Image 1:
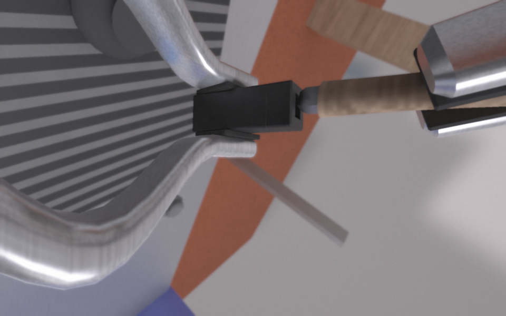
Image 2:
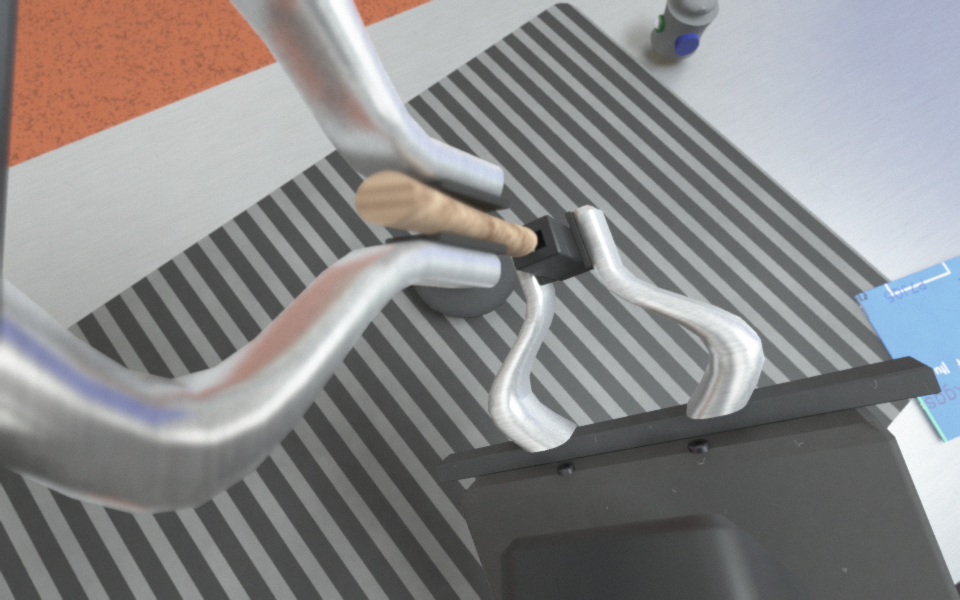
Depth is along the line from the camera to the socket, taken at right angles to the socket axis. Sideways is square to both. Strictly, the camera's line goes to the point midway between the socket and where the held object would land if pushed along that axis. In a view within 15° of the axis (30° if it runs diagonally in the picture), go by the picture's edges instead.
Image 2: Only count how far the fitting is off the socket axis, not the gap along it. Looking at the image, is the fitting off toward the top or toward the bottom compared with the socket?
It's off toward the bottom of the image.

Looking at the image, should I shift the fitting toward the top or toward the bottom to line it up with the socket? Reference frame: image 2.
Shift it toward the top of the image.

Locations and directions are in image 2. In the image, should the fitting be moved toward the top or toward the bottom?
Top

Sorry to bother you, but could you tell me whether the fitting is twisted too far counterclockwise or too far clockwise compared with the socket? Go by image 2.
Clockwise

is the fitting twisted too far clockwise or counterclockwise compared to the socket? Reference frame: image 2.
clockwise

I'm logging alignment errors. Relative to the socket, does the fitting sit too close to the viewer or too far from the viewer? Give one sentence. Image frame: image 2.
It sits too far from the viewer.

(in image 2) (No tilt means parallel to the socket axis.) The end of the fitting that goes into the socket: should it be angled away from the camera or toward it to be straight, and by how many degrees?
Toward the camera, 4°

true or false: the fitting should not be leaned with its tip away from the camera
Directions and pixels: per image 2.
true

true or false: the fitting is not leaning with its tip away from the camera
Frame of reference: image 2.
false
